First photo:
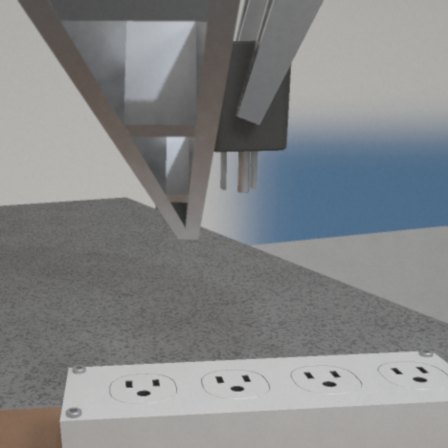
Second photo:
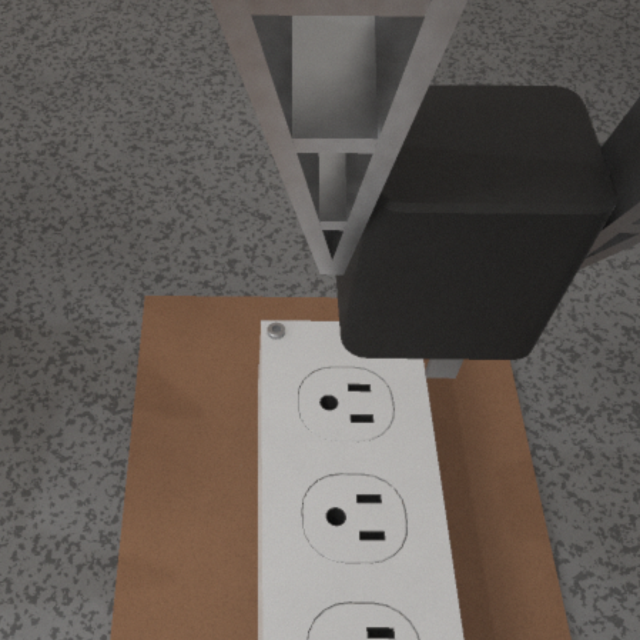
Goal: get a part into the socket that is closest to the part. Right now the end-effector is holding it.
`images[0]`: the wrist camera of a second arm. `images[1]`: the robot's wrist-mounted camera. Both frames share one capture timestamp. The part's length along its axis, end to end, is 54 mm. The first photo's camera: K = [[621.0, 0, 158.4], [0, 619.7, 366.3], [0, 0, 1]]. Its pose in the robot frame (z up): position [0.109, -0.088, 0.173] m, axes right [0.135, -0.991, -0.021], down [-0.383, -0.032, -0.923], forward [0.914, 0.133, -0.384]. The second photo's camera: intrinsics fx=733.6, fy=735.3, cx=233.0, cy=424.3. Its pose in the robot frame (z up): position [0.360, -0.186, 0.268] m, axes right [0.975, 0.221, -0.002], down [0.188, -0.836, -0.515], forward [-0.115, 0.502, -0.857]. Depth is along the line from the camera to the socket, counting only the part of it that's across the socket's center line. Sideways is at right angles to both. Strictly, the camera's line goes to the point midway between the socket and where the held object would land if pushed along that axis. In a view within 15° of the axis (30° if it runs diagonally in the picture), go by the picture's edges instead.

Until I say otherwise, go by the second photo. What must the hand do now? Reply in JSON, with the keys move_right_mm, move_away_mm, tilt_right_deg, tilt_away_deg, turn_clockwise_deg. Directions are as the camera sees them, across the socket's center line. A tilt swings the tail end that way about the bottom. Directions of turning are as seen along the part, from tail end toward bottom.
{"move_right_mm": -0.2, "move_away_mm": 0.0, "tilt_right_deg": 0, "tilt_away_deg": 0, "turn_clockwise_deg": 0}
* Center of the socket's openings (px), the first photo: (235, 383)
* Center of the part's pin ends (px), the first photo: (240, 190)
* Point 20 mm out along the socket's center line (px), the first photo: (236, 343)
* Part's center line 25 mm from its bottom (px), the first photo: (242, 126)
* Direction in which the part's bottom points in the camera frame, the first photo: [0.02, 0.92, 0.38]
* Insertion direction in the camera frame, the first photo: [0.02, 0.92, 0.38]
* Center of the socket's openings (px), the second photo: (354, 516)
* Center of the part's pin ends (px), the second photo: (411, 351)
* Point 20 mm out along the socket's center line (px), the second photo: (363, 489)
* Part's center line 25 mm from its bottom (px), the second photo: (439, 271)
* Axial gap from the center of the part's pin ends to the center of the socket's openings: 87.4 mm
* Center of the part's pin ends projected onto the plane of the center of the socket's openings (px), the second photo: (355, 517)
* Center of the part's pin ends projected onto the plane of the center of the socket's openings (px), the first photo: (235, 383)
